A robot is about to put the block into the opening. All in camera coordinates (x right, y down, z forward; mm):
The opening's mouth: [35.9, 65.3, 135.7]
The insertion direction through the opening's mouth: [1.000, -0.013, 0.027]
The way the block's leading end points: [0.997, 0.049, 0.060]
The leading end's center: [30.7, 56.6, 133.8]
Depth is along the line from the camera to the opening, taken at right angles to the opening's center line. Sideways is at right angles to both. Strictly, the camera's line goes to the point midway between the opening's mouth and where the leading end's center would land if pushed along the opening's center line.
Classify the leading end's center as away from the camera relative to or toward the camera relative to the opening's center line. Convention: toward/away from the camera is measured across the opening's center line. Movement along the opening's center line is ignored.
Toward
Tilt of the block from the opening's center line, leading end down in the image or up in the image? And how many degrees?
2 deg down
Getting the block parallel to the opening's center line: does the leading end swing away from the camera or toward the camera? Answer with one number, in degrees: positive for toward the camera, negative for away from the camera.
3
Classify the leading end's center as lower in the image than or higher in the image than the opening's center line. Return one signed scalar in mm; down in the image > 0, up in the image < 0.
-7.2
